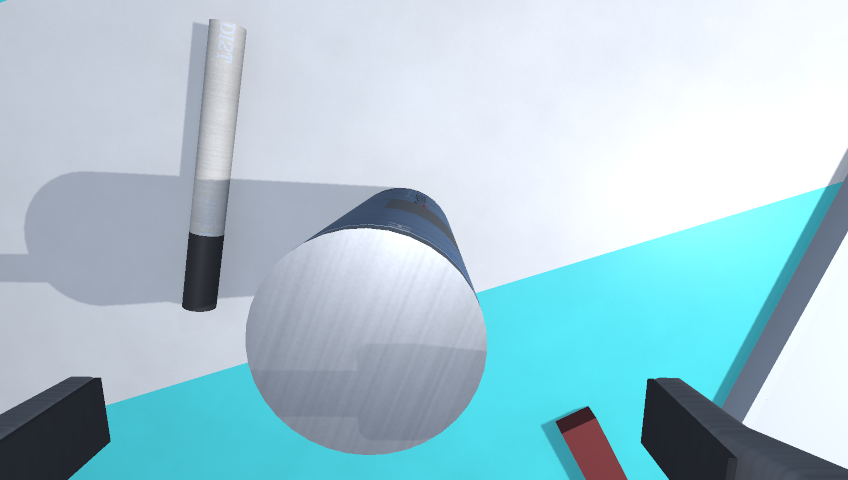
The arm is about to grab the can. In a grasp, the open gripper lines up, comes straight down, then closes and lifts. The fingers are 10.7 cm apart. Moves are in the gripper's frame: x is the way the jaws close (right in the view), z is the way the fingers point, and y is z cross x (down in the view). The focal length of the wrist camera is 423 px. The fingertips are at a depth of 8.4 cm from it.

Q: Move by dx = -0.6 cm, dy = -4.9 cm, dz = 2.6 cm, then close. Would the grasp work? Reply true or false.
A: false
